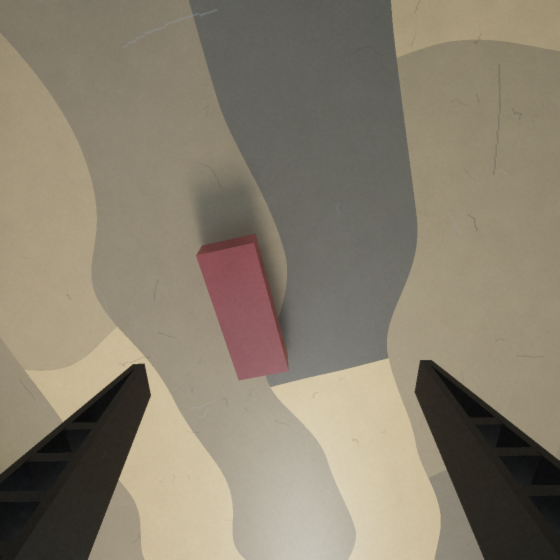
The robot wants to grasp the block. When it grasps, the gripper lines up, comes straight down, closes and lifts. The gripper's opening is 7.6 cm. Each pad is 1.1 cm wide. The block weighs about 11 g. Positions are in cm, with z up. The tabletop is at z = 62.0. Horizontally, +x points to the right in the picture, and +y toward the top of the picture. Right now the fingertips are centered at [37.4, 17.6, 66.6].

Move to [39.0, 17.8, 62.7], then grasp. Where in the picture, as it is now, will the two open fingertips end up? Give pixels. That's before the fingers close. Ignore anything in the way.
[225, 307] and [426, 304]

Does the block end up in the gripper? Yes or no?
No

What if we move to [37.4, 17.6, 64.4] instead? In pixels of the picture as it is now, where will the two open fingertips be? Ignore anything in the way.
[169, 336] and [394, 333]

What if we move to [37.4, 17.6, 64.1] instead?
[172, 331] and [391, 328]
